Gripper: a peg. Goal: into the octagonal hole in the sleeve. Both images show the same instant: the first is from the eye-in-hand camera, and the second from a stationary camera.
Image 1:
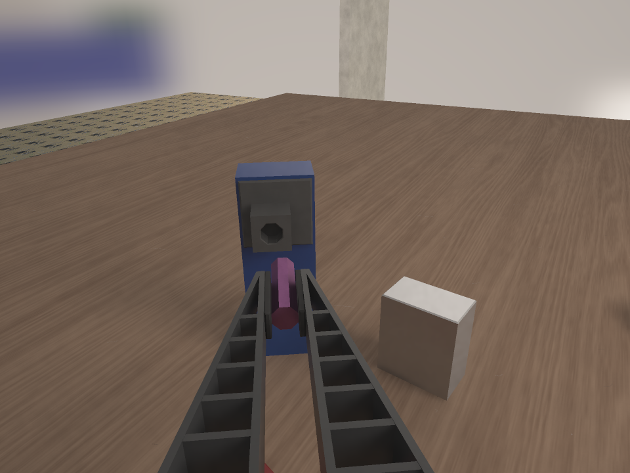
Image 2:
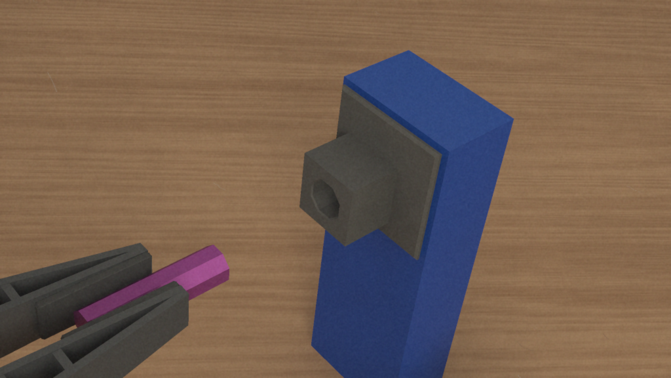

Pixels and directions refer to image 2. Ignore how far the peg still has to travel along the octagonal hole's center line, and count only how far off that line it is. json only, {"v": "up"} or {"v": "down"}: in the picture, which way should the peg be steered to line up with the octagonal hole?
{"v": "up"}
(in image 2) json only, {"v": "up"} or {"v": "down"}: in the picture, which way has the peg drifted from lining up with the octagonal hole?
{"v": "down"}
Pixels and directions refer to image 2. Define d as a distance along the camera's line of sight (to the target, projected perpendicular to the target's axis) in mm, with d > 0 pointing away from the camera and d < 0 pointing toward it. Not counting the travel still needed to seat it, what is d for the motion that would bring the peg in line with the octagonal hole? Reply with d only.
4.5
